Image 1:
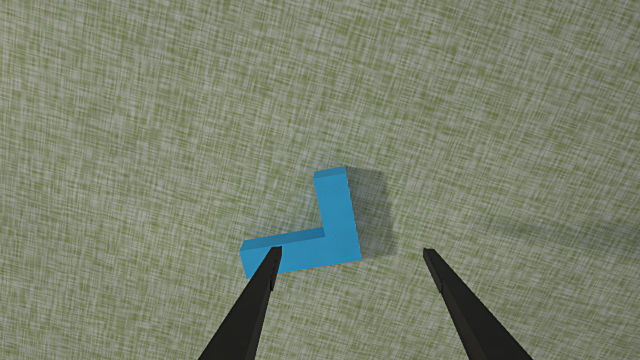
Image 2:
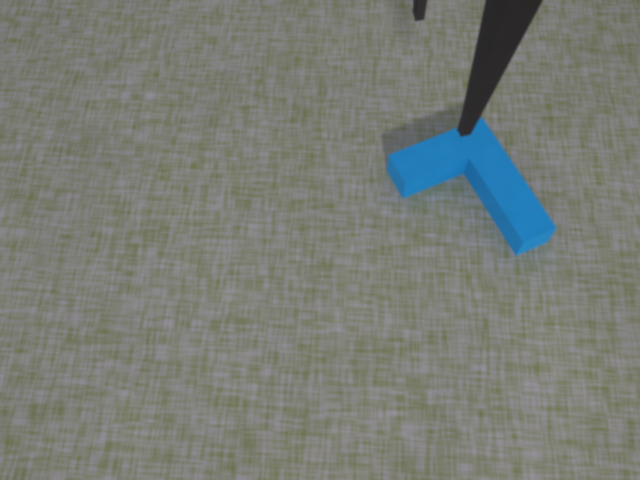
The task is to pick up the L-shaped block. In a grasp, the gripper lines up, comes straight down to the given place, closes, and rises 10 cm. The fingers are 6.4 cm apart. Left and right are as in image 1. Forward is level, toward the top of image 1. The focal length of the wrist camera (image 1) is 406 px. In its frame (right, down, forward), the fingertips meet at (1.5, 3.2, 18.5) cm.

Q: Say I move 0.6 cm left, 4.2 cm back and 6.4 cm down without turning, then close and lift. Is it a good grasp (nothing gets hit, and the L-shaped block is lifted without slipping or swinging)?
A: No

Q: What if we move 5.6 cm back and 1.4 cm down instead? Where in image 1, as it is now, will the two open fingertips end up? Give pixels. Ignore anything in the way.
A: (288, 334) and (409, 336)

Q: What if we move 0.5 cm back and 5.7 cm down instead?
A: (293, 213) and (401, 214)

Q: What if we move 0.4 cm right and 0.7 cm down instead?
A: (292, 243) and (427, 244)

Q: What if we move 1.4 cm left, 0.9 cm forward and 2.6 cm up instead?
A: (238, 260) and (402, 262)
